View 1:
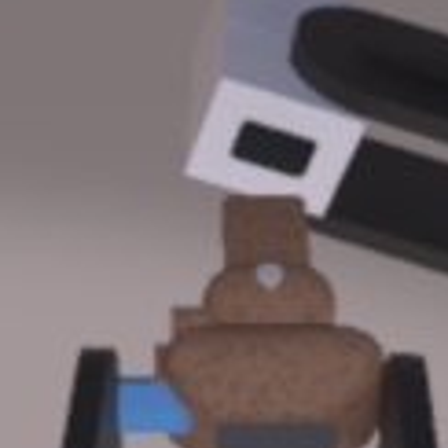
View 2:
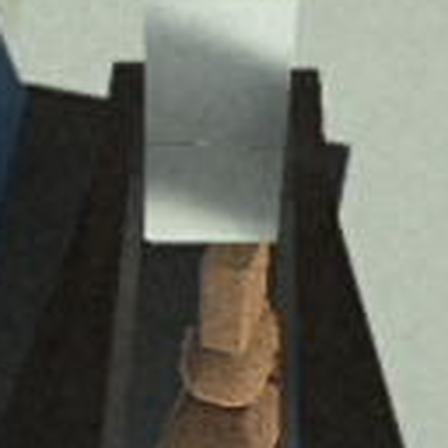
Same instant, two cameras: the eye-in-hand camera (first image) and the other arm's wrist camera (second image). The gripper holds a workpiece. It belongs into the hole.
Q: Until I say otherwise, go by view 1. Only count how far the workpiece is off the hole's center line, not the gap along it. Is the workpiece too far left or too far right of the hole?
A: left

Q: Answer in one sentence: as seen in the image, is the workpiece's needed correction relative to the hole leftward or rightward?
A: Its needed correction is rightward.

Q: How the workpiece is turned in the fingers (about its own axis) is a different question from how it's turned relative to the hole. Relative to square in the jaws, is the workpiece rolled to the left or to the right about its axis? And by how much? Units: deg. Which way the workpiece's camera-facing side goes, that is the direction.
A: 0°

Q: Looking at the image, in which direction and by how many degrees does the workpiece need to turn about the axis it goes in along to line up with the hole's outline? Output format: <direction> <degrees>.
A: clockwise 19

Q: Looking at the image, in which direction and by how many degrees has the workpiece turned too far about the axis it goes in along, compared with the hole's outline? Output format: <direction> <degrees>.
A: counterclockwise 19

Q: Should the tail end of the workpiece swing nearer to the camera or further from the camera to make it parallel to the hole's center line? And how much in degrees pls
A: 1° nearer

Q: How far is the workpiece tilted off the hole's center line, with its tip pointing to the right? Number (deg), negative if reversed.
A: -2

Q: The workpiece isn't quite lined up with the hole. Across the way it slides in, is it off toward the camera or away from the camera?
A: away

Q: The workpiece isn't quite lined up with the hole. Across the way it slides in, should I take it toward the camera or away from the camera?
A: toward
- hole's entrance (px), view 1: x=273, y=149
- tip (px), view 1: x=263, y=213
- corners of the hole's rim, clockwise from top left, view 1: x=243, y=117, x=320, y=141, x=302, y=180, x=227, y=157
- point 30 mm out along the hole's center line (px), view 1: x=272, y=290
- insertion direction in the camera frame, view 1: [0.04, -0.69, 0.72]
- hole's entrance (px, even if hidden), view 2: x=209, y=184
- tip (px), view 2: x=236, y=241
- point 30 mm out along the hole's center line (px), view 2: x=203, y=345
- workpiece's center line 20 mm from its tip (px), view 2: x=231, y=350
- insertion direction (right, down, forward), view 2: [0.00, -0.78, -0.63]
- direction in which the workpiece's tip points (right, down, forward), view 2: [-0.01, -0.81, -0.59]
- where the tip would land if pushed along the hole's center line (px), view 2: x=239, y=185
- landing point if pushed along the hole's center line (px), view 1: x=264, y=171

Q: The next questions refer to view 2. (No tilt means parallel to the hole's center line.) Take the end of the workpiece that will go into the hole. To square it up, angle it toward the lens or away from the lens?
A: Toward the lens

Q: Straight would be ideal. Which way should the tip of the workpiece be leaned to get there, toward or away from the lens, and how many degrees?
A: Toward the lens, 2°
